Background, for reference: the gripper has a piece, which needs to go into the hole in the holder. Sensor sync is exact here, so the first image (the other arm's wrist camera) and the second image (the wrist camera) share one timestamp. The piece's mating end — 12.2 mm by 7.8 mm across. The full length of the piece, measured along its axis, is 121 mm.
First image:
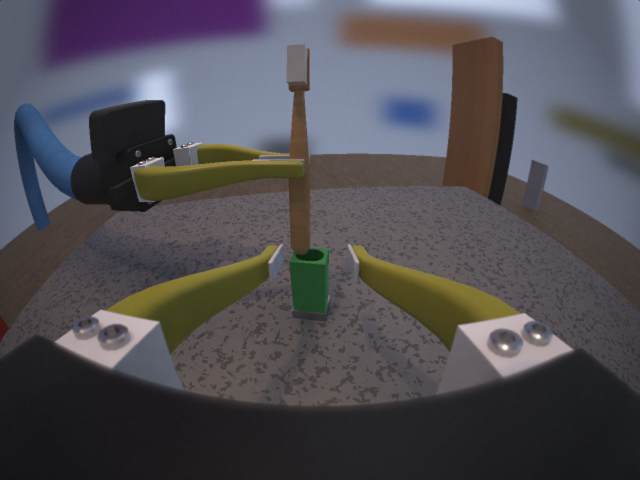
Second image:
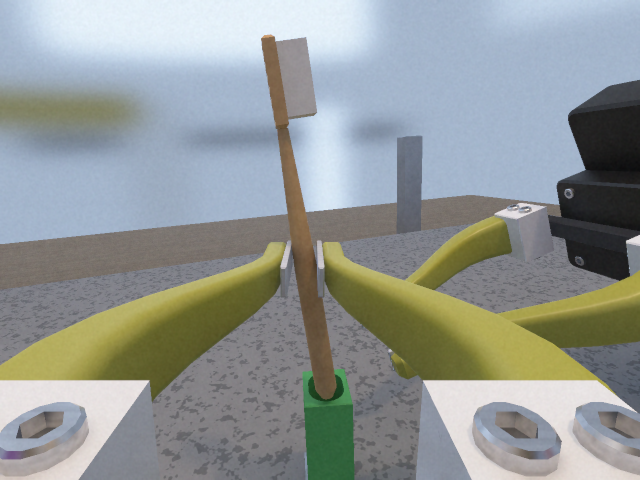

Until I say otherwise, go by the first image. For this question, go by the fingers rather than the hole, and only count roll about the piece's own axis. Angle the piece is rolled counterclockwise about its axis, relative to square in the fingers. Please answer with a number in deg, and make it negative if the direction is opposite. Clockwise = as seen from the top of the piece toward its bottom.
6
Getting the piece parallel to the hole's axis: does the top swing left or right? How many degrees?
left, 1 deg
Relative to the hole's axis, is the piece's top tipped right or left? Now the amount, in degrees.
right, 1 deg
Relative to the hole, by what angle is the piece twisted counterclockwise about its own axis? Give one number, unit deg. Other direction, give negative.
3
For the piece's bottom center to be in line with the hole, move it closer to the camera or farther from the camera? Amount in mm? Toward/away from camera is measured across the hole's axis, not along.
closer, 1.3 mm
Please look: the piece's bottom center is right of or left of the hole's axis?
left
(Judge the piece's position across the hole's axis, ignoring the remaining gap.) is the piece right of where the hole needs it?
no
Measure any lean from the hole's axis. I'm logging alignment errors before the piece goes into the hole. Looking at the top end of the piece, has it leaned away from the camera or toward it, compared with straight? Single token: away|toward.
away
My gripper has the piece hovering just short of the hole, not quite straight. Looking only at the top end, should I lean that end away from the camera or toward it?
Toward the camera.
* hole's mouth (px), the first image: (309, 254)
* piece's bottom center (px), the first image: (300, 252)
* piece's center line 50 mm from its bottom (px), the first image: (299, 171)
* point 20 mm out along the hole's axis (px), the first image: (308, 225)
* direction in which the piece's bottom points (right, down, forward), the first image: [-0.01, 0.92, 0.39]
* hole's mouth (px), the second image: (325, 386)
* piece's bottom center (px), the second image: (326, 392)
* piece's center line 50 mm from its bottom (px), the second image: (305, 265)
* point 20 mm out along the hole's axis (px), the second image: (323, 338)
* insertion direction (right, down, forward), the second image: [0.05, 0.98, 0.22]
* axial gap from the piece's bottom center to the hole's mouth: 1.1 mm
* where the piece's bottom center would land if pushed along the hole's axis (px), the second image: (326, 395)
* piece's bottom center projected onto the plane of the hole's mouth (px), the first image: (300, 254)
